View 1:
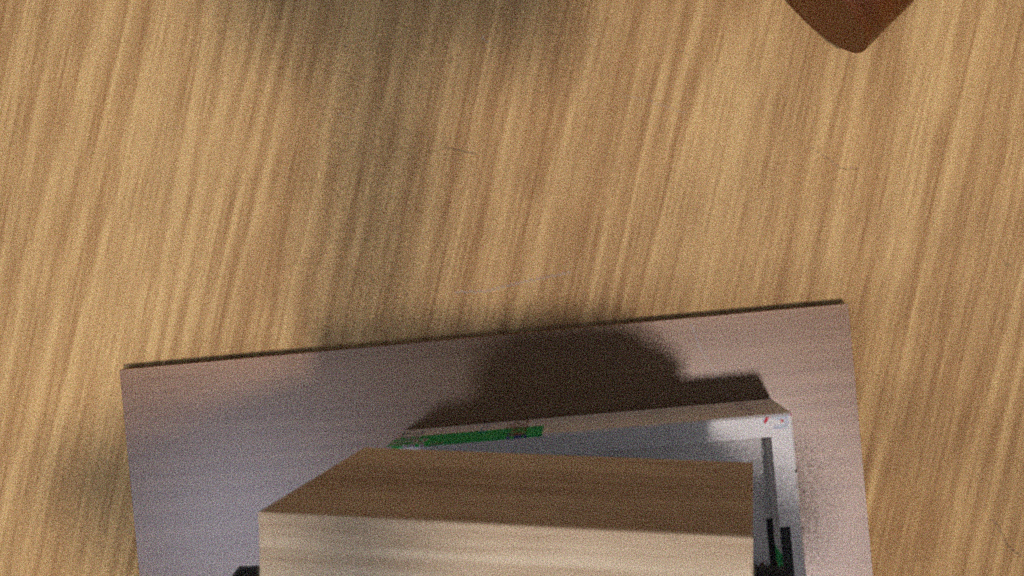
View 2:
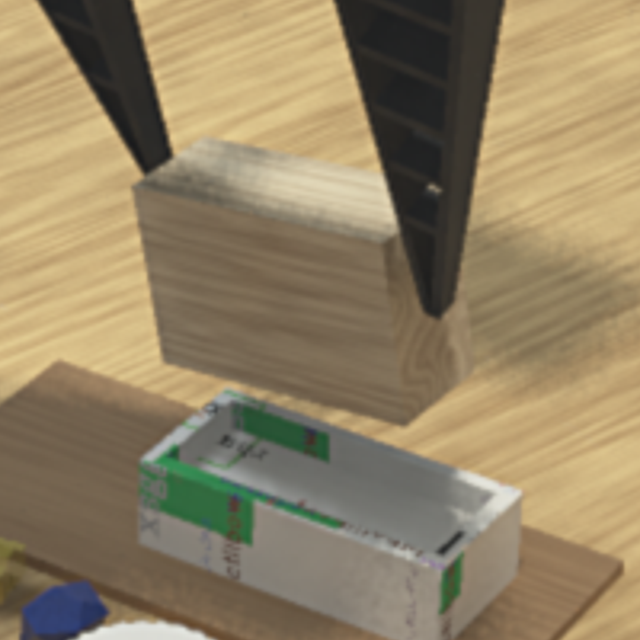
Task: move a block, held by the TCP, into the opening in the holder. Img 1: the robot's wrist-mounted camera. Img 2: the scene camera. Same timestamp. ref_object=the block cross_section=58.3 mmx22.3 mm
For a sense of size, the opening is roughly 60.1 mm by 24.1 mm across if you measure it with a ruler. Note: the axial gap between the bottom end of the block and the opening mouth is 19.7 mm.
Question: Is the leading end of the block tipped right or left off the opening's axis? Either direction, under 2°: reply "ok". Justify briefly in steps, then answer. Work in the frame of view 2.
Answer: Leading end at (316, 367)
30 mm back along its center line: (295, 226)
If it were straight, that would be at (320, 228)
The difference has a component of 24.5 px left
At about 5.41 px/mm, that's 24.5 / 5.41 = 4.5 mm
Its back end leans asin(4.5 / 30) = 9° that way, so its leading end points right
So: right
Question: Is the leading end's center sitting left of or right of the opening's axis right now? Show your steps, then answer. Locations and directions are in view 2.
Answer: Leading end at (316, 367), opening at (329, 474)
Gap along the axis ≈ 19.7 mm
Pushed straight in, it lands at (313, 454)
Its miss has a component of 16.8 px left
Scale that way ≈ 5.18 px/mm
Offset = 16.8 / 5.18 = 3.2 mm
So: left
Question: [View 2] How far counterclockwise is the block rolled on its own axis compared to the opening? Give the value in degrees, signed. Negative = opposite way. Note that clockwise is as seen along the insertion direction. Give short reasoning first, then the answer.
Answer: Across its leading end, its midline runs from (198, 336) to (440, 399)
Matched to the opening, that would run from (189, 343) to (448, 392)
So it's rolled about 5° clockwise
So: -5
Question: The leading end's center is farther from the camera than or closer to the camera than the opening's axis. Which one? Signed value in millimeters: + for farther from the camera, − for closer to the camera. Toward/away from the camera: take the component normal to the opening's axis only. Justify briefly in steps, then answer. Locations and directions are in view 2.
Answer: View 2: leading end at (316, 367), opening at (329, 474)
View 1: leading end at (552, 528), opening at (595, 524)
Let g be the gap along the axis, d the offset away from view 2's camera, and s the offset to the right in view 2
s ≈ -3.2 mm
In view 2 it looks 20.2 mm out along the axis: 0.83 g + 0.56 d = 20.2
In view 1 it looks 0.3 mm out along the axis: 0.22 g - 0.82 d - 0.52 s = 0.3
Solving: g = 19.7 mm, d = 6.9 mm
So: 6.9
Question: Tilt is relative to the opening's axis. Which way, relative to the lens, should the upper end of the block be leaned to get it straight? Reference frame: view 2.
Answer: Toward the lens
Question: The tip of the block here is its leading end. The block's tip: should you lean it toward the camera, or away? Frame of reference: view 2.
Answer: away
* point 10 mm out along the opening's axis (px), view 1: (596, 538)
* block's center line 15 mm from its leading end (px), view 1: (532, 559)
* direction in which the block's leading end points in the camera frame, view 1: [0.21, -0.07, 0.98]
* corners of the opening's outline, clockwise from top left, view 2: (165, 456), (232, 399), (497, 493), (434, 554)
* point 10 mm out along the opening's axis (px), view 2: (331, 430)
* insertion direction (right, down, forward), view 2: [0.00, 0.78, 0.63]
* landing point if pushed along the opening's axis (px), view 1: (555, 501)
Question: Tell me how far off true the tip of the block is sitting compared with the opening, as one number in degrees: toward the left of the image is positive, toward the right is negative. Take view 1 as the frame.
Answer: -9°
